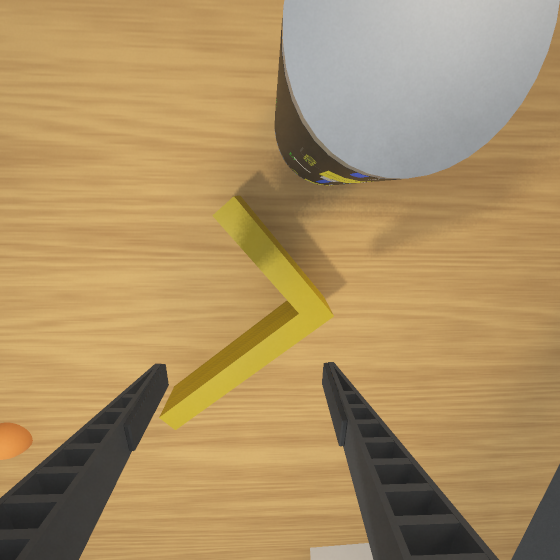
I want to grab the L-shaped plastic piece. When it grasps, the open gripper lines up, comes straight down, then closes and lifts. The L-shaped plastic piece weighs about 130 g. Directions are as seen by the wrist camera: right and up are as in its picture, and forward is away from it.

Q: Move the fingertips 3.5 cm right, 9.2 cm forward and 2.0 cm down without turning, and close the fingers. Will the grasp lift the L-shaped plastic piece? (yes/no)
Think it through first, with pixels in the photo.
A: Open fingertips: (261, 357) and (346, 356)
Their height above the table: 1.9 cm
Way in: a finger hits the L-shaped plastic piece at (260, 363).
Answer: no

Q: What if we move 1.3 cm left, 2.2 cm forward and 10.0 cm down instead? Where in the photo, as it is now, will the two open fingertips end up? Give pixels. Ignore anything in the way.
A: (161, 547) and (292, 542)

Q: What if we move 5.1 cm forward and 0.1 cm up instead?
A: (202, 344) and (309, 343)

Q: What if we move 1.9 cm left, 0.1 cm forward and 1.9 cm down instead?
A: (126, 416) and (280, 413)

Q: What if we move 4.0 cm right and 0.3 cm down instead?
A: (257, 381) and (409, 379)

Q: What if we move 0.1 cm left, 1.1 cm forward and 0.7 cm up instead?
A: (175, 351) and (316, 350)

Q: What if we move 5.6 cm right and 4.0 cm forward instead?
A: (290, 350) and (403, 349)

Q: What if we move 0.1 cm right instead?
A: (170, 374) and (325, 372)

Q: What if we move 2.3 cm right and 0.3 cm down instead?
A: (220, 381) and (373, 379)
